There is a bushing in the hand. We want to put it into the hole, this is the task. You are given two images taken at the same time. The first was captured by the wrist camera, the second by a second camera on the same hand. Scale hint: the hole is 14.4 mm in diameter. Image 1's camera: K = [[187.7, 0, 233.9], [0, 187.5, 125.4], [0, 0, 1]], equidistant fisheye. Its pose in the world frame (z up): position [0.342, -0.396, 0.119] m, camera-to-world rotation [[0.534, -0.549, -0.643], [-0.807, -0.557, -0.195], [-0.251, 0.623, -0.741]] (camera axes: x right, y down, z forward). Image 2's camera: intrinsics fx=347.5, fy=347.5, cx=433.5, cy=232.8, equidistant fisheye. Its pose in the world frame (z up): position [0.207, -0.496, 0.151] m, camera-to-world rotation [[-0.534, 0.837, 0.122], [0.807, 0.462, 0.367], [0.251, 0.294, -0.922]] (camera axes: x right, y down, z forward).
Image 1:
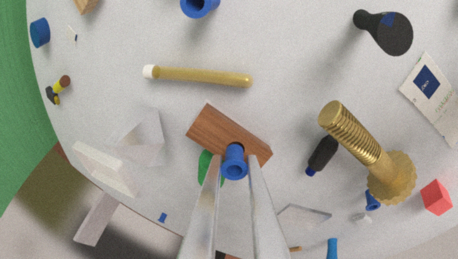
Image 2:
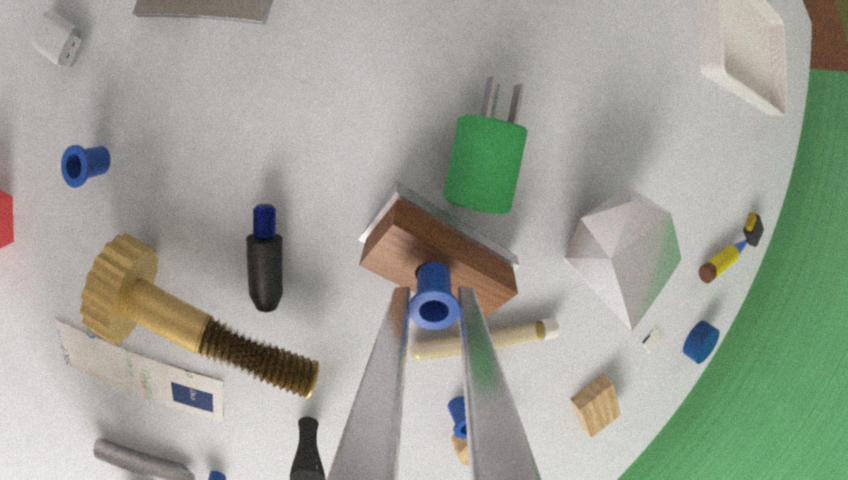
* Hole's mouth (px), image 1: (235, 149)
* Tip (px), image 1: (234, 151)
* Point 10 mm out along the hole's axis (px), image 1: (235, 155)
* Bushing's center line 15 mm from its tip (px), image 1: (234, 164)
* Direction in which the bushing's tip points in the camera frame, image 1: [0.00, -0.48, 0.88]
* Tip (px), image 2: (433, 275)
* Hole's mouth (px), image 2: (431, 274)
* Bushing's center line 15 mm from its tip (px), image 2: (433, 299)
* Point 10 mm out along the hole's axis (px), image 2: (431, 292)
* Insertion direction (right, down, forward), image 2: [0.02, -0.64, 0.76]
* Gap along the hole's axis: 1.5 mm
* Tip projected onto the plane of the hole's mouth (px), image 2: (434, 273)
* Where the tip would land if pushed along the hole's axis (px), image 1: (234, 150)
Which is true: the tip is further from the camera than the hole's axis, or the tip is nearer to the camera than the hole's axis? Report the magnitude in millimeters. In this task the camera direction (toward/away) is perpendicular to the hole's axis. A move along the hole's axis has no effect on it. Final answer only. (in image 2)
0.7 mm nearer
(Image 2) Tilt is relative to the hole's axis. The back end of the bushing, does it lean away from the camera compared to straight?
No
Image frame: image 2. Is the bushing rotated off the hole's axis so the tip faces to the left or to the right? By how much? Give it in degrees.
1 degree left
